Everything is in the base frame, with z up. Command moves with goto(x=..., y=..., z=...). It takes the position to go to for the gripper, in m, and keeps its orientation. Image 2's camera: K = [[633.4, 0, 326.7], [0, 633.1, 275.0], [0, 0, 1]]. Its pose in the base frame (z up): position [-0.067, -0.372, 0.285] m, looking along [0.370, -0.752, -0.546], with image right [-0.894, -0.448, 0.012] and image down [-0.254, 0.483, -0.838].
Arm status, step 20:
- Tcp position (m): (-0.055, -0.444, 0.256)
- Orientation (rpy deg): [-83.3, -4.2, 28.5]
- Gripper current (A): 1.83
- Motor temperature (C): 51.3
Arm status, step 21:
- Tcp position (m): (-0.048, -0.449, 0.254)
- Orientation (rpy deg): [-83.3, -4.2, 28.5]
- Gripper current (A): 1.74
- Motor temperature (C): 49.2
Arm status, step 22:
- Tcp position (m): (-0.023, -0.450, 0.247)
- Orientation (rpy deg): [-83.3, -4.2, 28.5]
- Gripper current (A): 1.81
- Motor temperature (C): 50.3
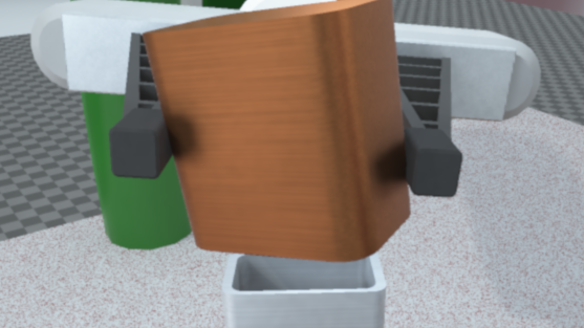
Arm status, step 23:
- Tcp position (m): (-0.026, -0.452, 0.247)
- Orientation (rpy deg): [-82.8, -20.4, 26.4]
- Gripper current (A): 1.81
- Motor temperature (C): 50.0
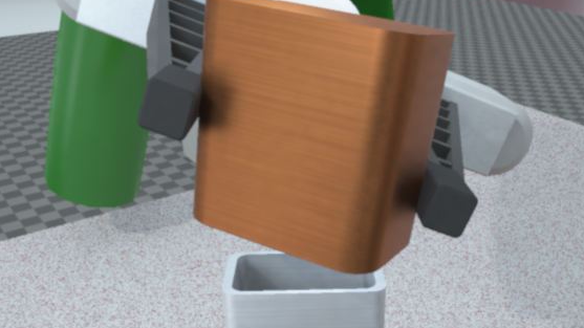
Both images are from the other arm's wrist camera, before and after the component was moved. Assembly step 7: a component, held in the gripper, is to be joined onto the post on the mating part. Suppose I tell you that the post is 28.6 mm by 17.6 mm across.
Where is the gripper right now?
(-0.026, -0.452, 0.247)
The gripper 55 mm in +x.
goto(x=0.029, y=-0.452, z=0.247)
